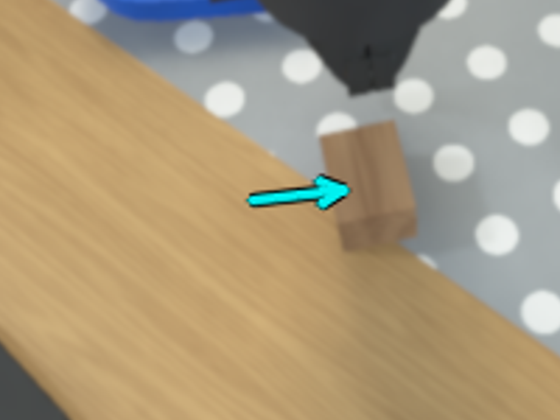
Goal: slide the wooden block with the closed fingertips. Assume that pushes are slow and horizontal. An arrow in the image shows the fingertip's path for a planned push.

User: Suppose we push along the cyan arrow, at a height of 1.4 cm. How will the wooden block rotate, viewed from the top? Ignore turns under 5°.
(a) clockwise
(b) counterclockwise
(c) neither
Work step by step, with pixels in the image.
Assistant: The push goes from (252, 200) to (343, 190).
In the image, it goes mostly right.
The center of mass is at (368, 186).
The push's line passes through the center of mass.
Pushing right, through the center of mass, slides it with almost no turn.
Answer: c
